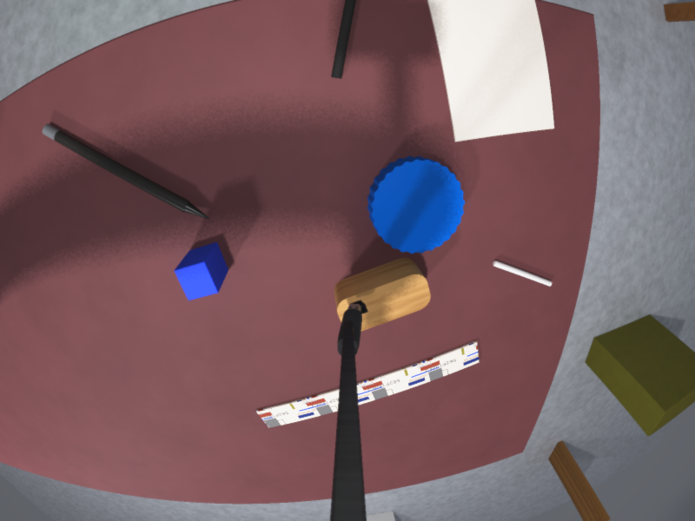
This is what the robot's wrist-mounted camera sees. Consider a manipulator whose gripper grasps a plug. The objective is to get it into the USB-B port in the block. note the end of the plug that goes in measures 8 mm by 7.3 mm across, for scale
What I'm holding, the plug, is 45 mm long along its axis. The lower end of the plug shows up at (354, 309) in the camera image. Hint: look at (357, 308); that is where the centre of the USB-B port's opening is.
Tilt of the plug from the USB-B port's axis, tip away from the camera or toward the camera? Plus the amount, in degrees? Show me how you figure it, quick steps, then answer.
If it were straight, the plug would be seen about 34° from end-on
It's seen about 24° from end-on
Its back end leans 34 - 24 = 10° toward the camera, so its tip points away from the camera
=> away, 10°

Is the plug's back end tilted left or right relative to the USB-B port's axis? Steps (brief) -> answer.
Tip at (354, 309)
10 mm back along its center line: (353, 316)
If it were straight, that would be at (356, 318)
The difference has a component of 2.8 px left
At about 1.76 px/mm, that's 2.8 / 1.76 = 1.6 mm
Its back end leans asin(1.6 / 10) = 9° that way, so its tip points right
=> left

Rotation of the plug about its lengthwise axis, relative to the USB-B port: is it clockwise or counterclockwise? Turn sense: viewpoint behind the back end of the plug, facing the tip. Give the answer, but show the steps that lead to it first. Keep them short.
Across its tip, its midline runs from (347, 309) to (361, 309)
Matched to the USB-B port, that would run from (348, 311) to (360, 307)
So it's rolled about 19° clockwise
=> clockwise

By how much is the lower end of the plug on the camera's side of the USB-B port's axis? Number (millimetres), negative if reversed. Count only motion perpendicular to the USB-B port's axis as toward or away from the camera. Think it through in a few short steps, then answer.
Tip at (354, 309), USB-B port at (357, 308)
Gap along the axis ≈ 6.1 mm
Pushed straight in, it lands at (353, 303)
Its miss has a component of 5.5 px toward the camera
Scale that way ≈ 1.36 px/mm
Offset = 5.5 / 1.36 = 4.0 mm
=> 4.0
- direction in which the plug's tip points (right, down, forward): [0.09, -0.27, 0.96]
